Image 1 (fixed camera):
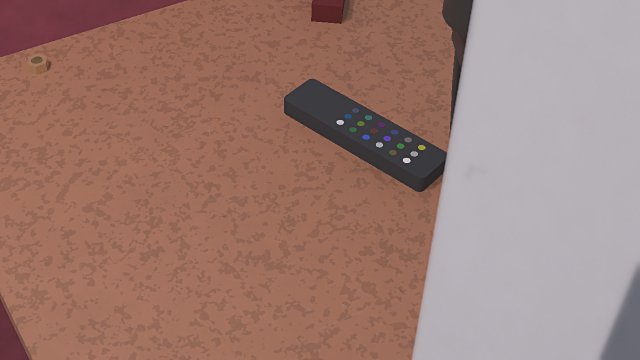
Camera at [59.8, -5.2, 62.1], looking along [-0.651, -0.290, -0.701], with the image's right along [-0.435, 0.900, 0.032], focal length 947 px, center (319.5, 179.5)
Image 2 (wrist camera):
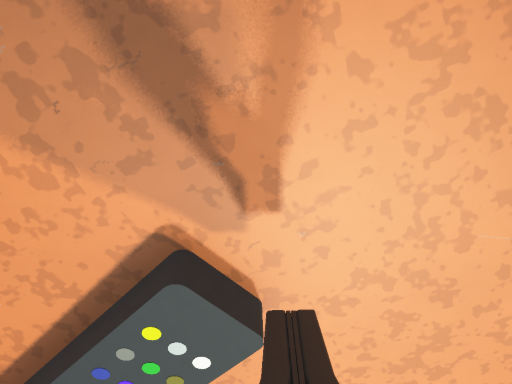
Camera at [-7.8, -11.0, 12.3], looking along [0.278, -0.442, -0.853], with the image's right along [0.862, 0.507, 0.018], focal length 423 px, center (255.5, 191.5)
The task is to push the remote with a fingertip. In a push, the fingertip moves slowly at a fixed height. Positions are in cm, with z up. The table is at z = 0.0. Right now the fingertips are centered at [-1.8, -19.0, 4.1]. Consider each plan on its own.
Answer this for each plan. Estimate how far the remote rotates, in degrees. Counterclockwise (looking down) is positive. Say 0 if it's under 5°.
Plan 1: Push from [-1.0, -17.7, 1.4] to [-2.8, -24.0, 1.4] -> 0
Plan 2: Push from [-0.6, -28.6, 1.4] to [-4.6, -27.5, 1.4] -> 22
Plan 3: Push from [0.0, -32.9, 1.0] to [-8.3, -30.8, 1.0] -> -39
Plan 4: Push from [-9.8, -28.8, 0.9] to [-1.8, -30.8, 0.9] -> 38
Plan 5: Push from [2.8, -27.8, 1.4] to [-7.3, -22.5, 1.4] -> 37
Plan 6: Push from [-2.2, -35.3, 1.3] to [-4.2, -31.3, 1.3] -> -13
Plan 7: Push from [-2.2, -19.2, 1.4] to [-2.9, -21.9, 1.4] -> 0
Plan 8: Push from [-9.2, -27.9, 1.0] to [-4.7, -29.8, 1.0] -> 0
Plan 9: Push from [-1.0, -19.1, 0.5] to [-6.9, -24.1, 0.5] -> 20
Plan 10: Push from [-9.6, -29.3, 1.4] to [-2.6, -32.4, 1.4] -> 38
